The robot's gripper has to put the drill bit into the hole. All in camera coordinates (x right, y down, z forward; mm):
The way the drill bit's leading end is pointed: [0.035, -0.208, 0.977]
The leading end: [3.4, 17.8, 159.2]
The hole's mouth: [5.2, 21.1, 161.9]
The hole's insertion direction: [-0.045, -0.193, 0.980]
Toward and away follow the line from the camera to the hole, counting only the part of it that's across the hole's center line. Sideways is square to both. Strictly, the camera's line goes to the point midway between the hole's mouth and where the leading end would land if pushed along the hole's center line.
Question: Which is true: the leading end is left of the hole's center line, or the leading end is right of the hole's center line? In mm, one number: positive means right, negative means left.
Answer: -1
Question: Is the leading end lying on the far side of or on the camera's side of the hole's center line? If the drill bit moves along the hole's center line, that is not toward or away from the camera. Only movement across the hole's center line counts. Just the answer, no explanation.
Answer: Camera's side
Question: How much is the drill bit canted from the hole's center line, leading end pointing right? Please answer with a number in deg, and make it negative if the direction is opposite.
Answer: +5
